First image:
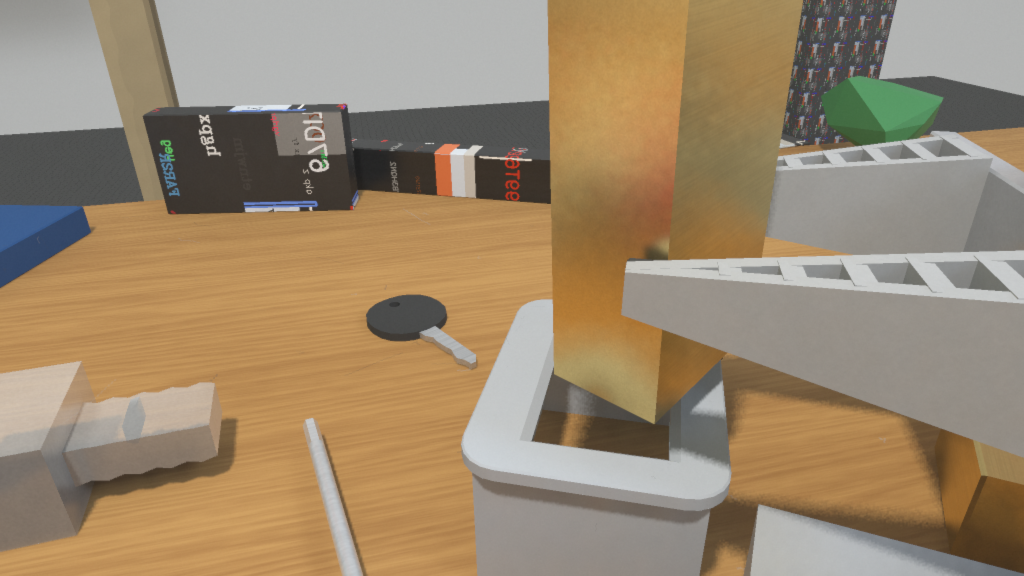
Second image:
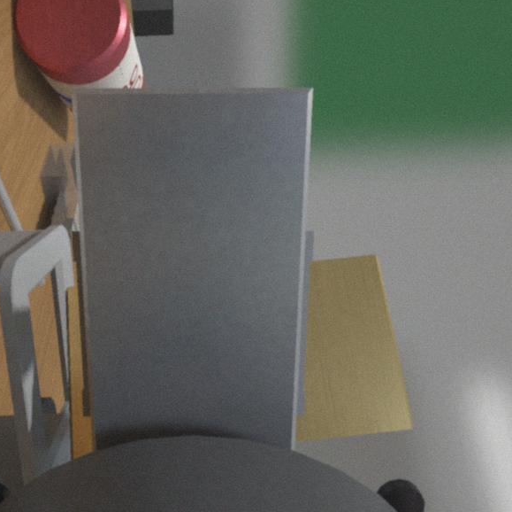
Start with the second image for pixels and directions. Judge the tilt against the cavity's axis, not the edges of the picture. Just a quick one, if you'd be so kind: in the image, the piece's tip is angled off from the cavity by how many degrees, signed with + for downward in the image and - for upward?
+4°
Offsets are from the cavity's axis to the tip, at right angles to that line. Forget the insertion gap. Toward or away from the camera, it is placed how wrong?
Too much toward the camera
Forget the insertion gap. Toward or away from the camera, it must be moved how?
Away from the camera
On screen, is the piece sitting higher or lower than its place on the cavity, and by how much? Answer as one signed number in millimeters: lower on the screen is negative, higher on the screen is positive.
-4.6 mm
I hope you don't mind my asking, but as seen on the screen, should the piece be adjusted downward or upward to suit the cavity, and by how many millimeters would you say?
Upward, 4.6 mm
